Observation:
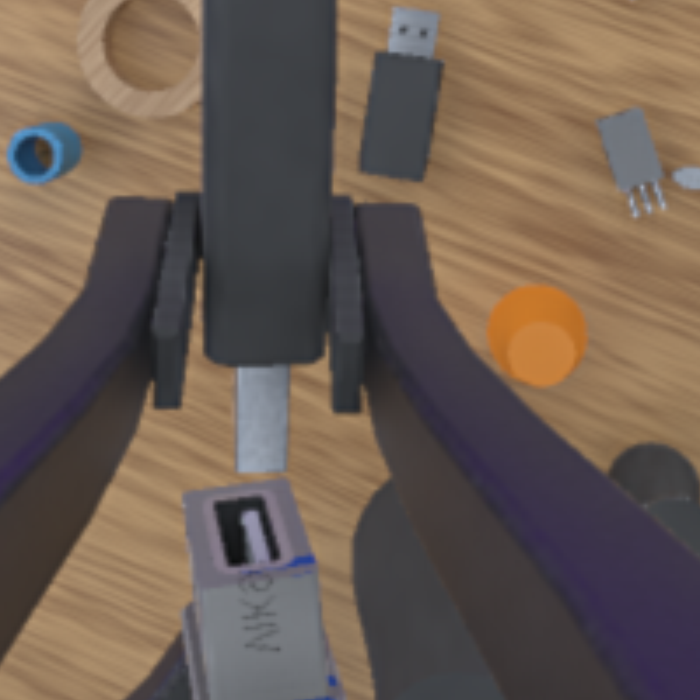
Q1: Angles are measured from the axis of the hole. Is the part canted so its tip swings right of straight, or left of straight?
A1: Left

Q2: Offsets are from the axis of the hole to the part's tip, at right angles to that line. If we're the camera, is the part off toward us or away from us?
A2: toward us

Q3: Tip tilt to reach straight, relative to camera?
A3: 7.4° toward the camera.

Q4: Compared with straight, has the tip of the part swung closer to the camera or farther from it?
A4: farther

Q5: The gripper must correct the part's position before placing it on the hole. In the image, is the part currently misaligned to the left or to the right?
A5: To the right

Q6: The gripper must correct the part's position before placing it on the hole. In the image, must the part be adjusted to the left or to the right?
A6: To the left

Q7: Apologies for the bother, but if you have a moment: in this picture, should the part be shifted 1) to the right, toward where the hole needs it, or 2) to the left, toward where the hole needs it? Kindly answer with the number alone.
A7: 2

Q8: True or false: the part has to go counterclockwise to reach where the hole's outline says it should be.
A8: True.
